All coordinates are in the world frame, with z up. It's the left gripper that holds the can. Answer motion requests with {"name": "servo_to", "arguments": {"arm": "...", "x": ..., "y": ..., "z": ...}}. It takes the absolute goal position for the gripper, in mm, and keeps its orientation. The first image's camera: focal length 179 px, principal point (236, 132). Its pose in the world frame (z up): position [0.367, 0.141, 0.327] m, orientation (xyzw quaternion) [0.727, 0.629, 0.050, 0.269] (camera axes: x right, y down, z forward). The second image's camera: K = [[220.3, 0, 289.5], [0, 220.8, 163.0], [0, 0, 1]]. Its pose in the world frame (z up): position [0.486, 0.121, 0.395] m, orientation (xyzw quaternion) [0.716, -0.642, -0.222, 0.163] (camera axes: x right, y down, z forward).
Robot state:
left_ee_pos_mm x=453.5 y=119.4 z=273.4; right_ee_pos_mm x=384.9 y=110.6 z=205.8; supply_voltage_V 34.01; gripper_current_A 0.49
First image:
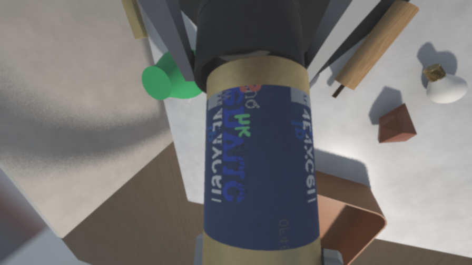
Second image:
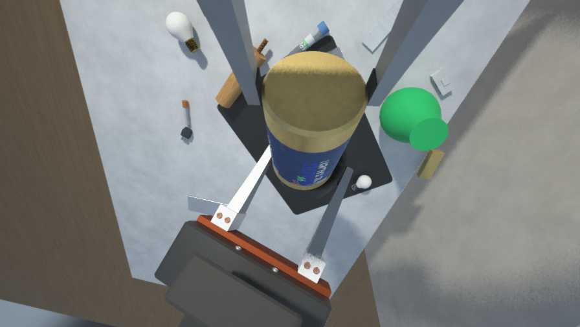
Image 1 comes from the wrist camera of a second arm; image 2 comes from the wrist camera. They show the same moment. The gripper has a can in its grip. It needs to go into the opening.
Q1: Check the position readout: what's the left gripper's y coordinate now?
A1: 119.4
